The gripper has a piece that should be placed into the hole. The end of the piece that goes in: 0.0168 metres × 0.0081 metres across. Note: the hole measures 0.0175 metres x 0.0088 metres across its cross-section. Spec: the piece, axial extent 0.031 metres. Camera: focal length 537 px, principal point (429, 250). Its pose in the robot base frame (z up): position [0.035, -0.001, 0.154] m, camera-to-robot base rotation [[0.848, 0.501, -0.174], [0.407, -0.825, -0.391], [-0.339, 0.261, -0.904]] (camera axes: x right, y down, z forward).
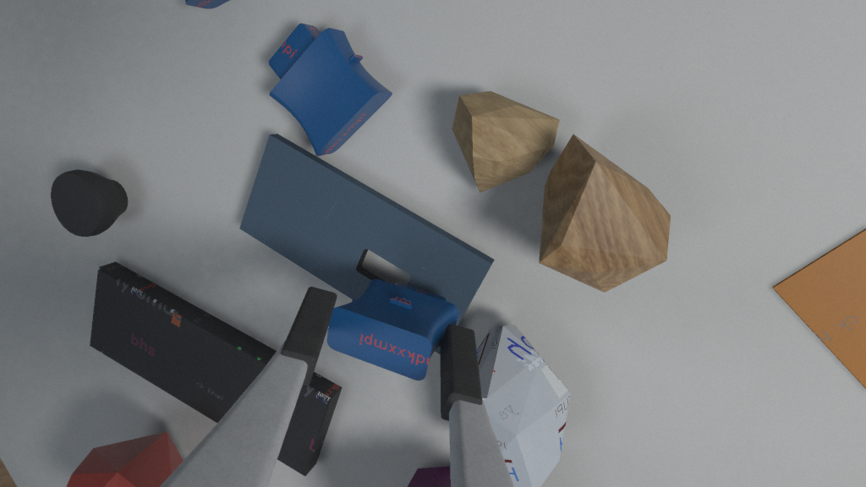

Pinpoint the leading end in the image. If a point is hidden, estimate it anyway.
(419, 301)

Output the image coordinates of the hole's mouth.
(382, 272)

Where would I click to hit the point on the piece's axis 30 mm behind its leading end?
(378, 342)

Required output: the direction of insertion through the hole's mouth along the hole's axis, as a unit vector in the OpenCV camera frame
[0.34, -0.26, 0.90]

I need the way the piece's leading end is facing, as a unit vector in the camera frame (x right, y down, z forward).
[0.33, -0.27, 0.90]

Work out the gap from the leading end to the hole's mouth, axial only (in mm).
2.8 mm

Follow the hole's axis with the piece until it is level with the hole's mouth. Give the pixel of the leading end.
(422, 297)

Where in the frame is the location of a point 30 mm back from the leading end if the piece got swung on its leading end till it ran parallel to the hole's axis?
(377, 341)

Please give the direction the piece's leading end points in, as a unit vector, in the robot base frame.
[-0.01, 0.00, -1.00]

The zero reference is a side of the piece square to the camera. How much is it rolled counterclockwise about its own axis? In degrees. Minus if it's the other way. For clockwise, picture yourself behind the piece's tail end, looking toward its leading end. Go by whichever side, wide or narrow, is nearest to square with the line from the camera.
30

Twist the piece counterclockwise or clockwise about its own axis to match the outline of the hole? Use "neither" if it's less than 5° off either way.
clockwise

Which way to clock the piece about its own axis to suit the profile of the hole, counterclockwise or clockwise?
clockwise

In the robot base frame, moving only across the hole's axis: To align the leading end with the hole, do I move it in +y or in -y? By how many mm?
+y, 0.2 mm

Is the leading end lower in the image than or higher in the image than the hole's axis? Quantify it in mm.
lower, 6.7 mm

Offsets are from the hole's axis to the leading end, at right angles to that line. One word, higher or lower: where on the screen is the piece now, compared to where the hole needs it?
lower

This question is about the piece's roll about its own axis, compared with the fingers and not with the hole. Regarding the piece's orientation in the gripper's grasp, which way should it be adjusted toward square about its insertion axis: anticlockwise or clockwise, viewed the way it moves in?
Clockwise

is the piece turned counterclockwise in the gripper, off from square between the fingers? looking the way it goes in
yes

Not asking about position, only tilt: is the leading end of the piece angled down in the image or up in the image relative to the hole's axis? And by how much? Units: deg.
0°

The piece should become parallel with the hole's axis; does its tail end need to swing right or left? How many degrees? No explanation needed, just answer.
0°

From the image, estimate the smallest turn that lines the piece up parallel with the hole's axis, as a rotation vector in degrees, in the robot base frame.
[0, 0, 0]
